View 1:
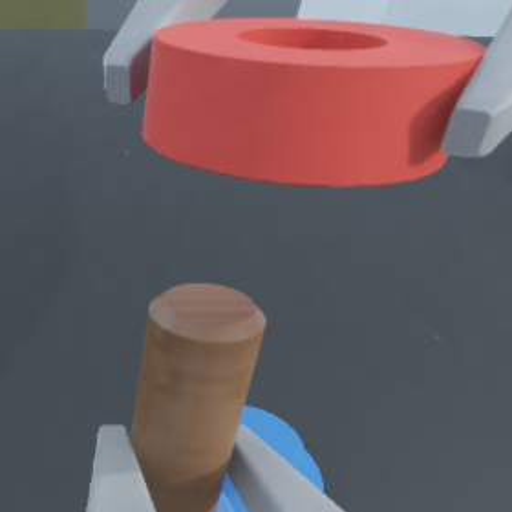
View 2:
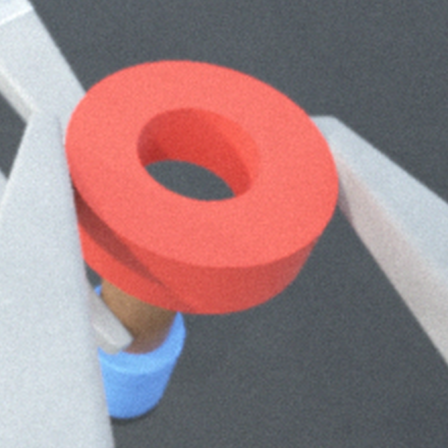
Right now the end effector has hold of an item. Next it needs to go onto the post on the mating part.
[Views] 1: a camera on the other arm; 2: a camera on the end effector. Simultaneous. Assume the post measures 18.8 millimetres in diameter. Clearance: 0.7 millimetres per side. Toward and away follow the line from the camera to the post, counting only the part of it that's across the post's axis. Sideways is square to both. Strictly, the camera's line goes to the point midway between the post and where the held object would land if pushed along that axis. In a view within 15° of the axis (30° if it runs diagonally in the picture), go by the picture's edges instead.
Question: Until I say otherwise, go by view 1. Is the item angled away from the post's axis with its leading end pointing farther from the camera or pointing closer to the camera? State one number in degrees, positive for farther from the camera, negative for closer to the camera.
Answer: 0

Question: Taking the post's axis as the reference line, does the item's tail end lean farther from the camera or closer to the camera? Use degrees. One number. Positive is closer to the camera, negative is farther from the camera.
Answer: 0

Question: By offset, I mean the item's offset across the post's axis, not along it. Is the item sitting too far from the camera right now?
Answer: Yes

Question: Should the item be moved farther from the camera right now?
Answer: No

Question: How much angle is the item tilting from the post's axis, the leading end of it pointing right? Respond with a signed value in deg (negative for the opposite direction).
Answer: 0

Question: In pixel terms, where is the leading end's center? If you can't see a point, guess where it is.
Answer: (285, 141)

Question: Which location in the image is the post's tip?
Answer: (208, 302)

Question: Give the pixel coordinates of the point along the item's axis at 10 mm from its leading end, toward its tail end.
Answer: (303, 69)

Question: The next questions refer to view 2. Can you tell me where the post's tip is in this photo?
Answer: (162, 218)

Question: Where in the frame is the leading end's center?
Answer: (182, 203)

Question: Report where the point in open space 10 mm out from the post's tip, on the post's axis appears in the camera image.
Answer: (171, 189)

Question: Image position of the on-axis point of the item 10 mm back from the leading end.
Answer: (193, 167)

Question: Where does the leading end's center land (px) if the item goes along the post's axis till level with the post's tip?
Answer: (159, 272)

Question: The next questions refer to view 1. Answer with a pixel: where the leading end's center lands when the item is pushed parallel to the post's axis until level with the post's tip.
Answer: (252, 279)
